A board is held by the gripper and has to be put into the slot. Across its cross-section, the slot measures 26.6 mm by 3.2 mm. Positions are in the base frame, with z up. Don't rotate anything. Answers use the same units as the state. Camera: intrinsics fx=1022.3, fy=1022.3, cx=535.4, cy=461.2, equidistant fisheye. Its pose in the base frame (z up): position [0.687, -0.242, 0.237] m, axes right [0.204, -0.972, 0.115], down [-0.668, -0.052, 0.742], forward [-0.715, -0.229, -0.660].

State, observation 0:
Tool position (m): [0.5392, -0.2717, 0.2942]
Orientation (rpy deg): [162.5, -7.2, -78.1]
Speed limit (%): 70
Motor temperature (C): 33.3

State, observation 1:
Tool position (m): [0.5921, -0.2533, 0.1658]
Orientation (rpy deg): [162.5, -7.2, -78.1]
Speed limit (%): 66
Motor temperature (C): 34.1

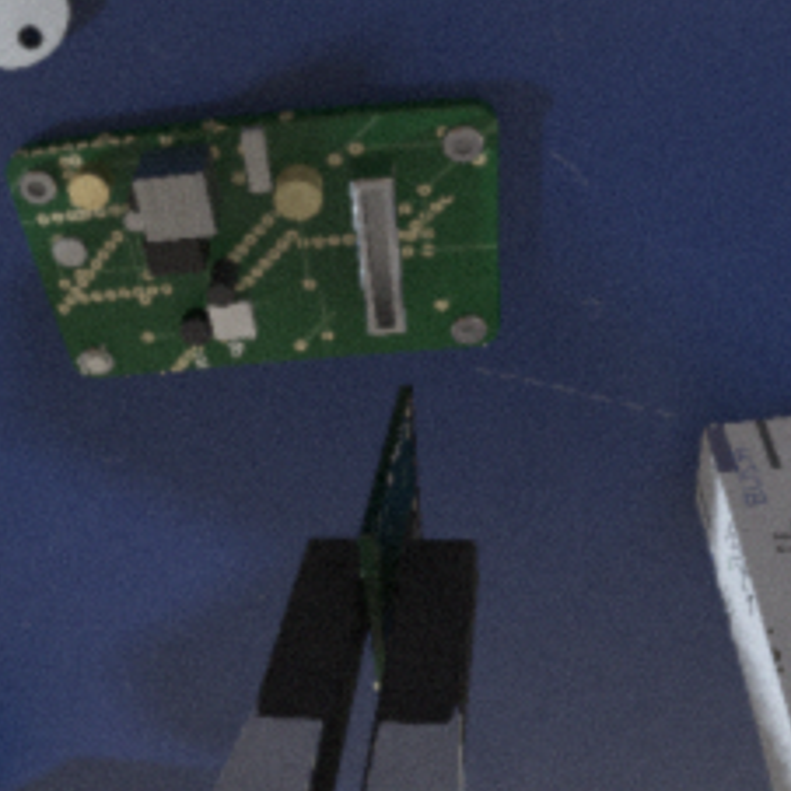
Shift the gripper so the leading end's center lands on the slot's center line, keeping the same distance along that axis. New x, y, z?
[0.5983, -0.2486, 0.1658]

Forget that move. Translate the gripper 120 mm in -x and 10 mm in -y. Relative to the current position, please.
[-0.1200, -0.0100, 0.0000]
